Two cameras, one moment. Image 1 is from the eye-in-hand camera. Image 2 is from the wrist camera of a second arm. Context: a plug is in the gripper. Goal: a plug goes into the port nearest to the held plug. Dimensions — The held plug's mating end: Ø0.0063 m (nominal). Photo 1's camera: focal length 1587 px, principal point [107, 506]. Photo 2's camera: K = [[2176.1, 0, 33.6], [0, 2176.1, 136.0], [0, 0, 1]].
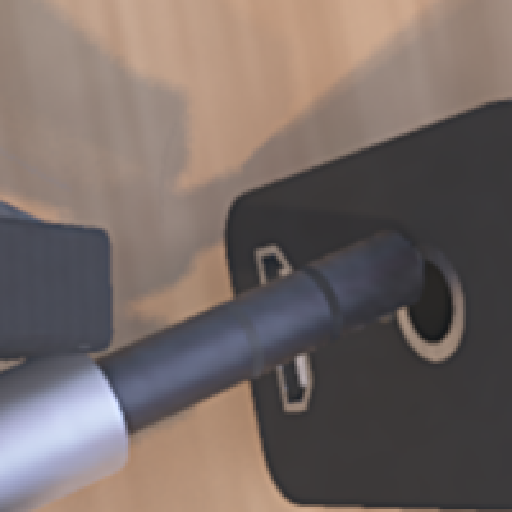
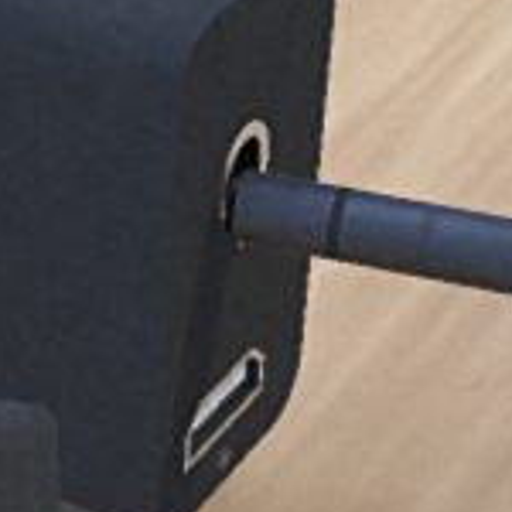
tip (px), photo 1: [407, 263]
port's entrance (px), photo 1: [428, 302]
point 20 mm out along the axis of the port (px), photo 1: [209, 346]
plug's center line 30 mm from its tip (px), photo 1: [91, 406]
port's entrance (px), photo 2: [243, 173]
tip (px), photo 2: [231, 203]
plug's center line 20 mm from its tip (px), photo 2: [464, 247]
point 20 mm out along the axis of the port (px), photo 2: [460, 237]
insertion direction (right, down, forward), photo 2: [-0.85, -0.26, 0.45]
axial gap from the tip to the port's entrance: 0.6 mm
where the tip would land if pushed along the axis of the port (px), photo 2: [224, 201]
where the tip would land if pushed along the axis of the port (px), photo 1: [413, 262]

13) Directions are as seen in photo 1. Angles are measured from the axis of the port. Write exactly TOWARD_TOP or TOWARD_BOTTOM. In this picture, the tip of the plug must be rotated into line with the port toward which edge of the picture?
TOWARD_BOTTOM

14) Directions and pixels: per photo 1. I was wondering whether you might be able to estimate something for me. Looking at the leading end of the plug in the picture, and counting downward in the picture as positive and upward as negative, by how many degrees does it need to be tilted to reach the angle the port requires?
+11.9°

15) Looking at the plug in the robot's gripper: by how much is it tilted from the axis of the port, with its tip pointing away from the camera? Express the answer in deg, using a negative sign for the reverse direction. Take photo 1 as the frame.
0.0

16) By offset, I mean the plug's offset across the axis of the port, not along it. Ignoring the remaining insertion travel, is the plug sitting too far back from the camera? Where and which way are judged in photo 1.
Yes.
